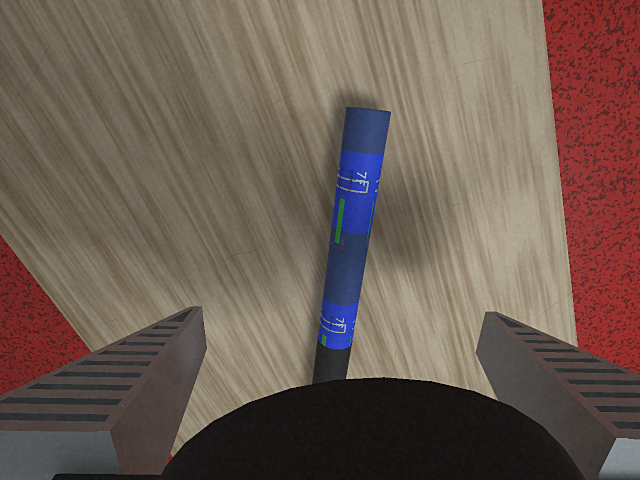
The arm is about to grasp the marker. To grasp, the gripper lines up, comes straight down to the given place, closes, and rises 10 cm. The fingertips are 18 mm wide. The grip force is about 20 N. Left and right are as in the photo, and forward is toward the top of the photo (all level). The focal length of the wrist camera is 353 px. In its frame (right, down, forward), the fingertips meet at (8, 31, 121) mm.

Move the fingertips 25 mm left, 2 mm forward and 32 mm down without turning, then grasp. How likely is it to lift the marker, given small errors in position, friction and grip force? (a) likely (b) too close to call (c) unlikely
b

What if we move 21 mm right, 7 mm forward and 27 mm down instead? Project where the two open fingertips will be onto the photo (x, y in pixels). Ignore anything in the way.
(275, 271) and (507, 276)

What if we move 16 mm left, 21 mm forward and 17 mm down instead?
(166, 252) and (426, 257)

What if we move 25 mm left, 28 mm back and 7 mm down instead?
(154, 376) and (397, 379)
